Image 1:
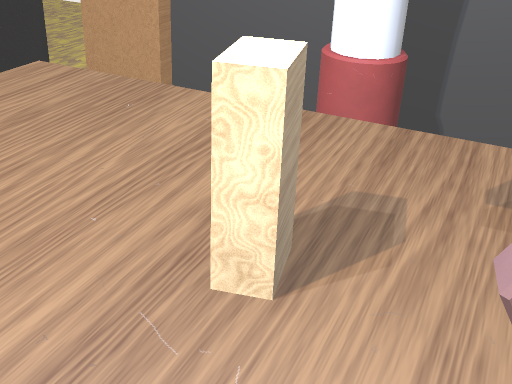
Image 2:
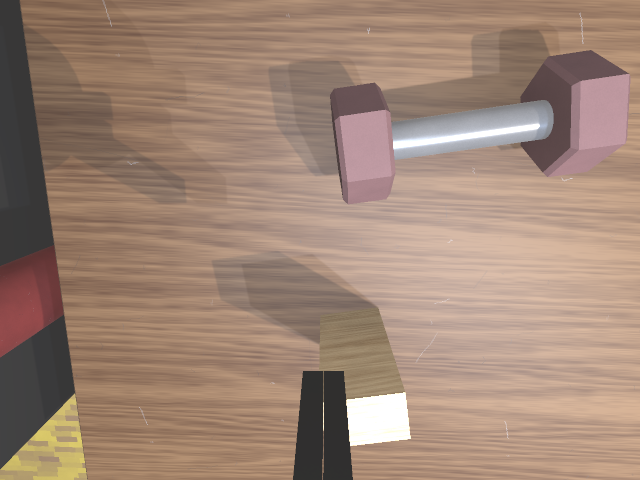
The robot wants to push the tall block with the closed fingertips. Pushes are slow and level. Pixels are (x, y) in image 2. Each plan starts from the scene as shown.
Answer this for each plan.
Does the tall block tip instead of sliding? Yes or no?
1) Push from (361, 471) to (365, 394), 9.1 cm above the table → Yes
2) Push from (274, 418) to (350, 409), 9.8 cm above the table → Yes
